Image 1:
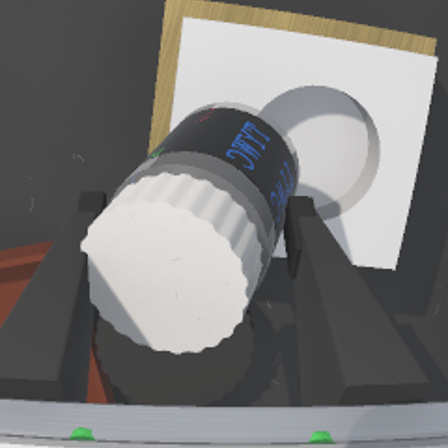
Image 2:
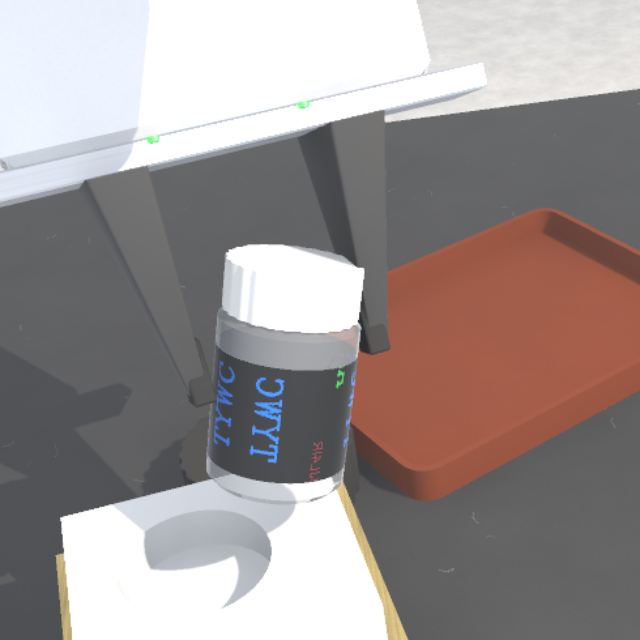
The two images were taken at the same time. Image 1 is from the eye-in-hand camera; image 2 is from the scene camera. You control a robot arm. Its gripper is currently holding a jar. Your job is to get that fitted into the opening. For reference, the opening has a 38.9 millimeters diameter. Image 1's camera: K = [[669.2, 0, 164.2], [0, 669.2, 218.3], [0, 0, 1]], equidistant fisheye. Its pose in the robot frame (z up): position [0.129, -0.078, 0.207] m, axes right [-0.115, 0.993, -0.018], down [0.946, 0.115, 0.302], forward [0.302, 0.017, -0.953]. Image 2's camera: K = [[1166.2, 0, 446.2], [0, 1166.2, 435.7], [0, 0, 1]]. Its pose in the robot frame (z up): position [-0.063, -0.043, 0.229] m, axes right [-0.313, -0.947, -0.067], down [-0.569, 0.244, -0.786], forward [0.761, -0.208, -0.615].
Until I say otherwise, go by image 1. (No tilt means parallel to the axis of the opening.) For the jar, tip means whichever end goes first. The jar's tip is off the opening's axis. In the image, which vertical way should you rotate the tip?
Down
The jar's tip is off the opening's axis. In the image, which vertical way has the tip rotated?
Up
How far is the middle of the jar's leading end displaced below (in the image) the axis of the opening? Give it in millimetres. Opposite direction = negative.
-1.2
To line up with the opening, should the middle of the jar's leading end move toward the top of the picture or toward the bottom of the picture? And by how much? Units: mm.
Down, 1.2 mm
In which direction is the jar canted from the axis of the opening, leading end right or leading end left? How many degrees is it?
Right, 18 degrees
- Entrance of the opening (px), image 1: [313, 155]
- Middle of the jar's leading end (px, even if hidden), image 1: [233, 164]
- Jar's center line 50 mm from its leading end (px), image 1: [169, 268]
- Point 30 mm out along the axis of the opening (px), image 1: [338, 182]
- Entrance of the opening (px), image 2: [194, 561]
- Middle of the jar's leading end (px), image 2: [274, 478]
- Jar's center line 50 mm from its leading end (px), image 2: [293, 282]
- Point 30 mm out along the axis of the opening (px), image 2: [169, 469]
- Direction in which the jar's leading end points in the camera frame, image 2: [-0.14, 0.92, 0.36]
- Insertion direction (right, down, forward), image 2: [0.07, 0.79, 0.62]
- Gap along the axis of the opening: 18.2 mm
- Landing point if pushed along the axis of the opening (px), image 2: [285, 532]
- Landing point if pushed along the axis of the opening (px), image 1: [228, 149]
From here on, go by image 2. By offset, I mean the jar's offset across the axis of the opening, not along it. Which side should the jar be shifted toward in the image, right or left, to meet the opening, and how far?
Left, 23.7 mm
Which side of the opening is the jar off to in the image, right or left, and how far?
Right, 23.7 mm
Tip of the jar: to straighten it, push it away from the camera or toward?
Away
